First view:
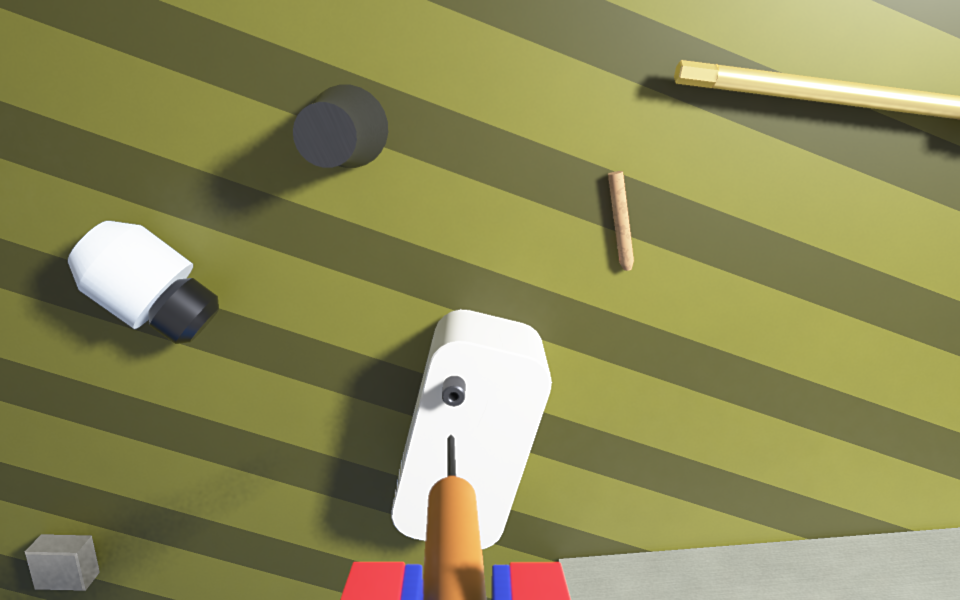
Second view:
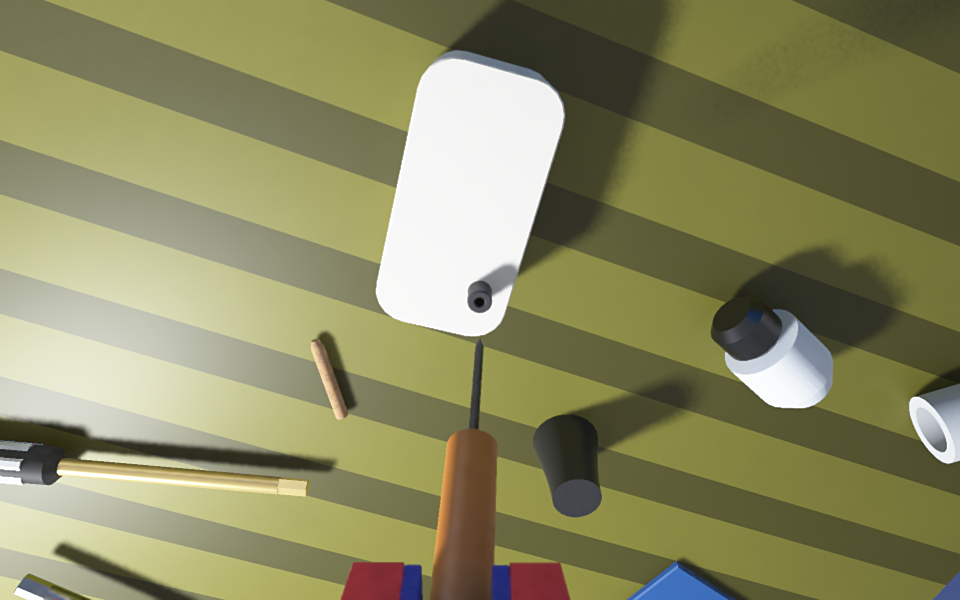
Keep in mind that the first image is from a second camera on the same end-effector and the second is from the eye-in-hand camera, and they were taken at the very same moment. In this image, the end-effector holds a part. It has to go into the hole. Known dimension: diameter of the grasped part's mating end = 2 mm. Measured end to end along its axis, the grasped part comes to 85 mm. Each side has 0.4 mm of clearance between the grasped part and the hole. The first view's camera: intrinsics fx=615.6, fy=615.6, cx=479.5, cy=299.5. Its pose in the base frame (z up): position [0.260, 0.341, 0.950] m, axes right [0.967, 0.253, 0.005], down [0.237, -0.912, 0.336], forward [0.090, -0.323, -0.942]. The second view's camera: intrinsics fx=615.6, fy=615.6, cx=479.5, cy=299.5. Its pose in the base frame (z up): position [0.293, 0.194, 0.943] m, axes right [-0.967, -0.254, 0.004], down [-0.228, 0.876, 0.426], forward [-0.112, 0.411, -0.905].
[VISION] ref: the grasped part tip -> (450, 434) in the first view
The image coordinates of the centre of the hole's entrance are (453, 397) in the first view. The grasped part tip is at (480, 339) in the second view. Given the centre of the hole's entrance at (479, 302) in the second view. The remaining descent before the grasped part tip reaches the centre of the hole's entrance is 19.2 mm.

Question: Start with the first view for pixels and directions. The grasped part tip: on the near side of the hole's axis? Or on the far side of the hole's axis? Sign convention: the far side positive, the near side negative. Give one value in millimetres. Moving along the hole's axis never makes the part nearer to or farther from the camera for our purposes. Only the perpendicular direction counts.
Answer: -0.1

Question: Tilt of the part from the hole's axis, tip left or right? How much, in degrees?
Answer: 2.0° left

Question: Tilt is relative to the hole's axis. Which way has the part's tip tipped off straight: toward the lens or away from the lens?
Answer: Away from the lens, by 9.9°.
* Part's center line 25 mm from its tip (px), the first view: (451, 481)
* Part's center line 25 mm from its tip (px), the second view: (474, 418)
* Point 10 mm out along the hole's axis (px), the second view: (479, 320)
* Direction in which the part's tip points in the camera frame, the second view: [0.04, -0.57, 0.82]
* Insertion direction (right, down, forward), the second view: [0.00, -0.43, 0.90]
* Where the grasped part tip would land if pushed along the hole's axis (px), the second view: (479, 303)
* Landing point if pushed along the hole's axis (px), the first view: (453, 396)

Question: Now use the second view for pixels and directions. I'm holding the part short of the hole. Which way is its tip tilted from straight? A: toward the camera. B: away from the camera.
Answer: A
